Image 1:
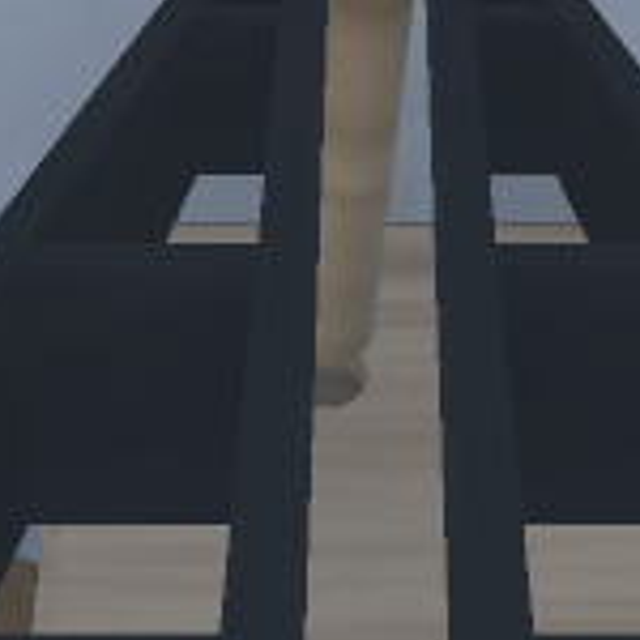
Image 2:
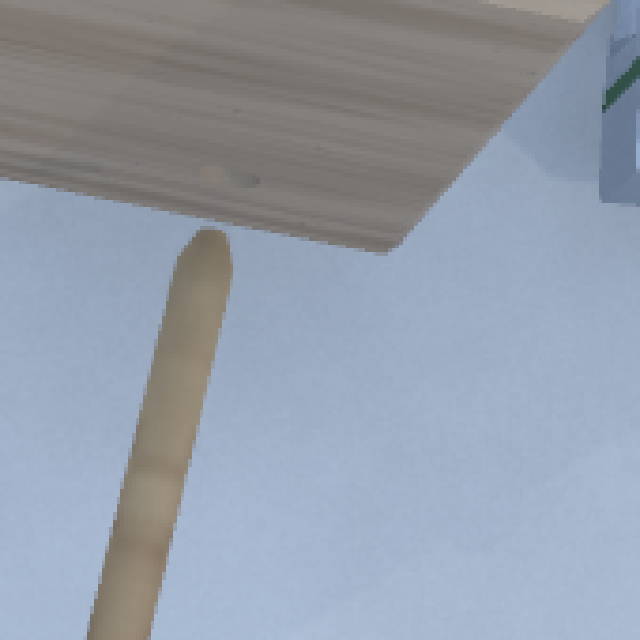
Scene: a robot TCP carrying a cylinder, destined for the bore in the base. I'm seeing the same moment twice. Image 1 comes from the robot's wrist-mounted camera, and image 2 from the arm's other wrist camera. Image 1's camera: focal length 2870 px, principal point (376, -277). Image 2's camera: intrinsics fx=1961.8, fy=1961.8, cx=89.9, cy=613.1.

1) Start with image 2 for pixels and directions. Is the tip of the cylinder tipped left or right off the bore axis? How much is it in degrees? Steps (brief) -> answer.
Tip at (212, 234)
30 mm back along its center line: (136, 556)
If it were straight, that would be at (151, 571)
The difference has a component of 16.9 px left
At about 11.85 px/mm, that's 16.9 / 11.85 = 1.4 mm
Its rear end leans asin(1.4 / 30) = 3° that way, so its tip points right
So: Right, 3°
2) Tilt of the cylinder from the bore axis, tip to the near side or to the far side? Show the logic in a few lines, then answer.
If it were straight, the cylinder would be seen about 73° from end-on
It's seen about 64° from end-on
Its rear end leans 73 - 64 = 9° to the near side, so its tip points to the far side
So: Far side
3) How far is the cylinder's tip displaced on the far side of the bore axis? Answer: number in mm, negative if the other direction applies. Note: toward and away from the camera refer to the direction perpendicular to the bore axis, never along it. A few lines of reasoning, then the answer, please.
Image 2: tip at (212, 234), bore at (226, 177)
Image 1: tip at (333, 351), bore at (326, 374)
Let g be the gap along the axis, d the offset away from image 2's camera, and s the offset to the right in image 2
s ≈ -0.3 mm
In image 2 it looks 5.0 mm out along the axis: 0.95 g + 0.31 d = 5.0
In image 1 it looks 1.5 mm out along the axis: 0.62 g + 0.78 d - 0.05 s = 1.5
Solving: g = 6.3 mm, d = -3.1 mm
So: -3.1
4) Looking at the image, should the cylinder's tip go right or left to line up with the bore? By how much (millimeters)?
Right, 0.3 mm
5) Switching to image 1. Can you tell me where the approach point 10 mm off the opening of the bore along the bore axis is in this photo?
(324, 280)
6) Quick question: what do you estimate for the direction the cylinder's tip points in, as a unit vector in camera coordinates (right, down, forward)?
[-0.06, 0.66, 0.74]
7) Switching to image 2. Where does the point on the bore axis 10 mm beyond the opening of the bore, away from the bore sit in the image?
(207, 285)
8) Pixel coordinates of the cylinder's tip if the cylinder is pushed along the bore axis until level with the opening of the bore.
(225, 165)
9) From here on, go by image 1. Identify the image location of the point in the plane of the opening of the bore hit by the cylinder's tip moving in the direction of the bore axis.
(334, 409)
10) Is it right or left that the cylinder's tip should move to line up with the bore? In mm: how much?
Left, 0.5 mm
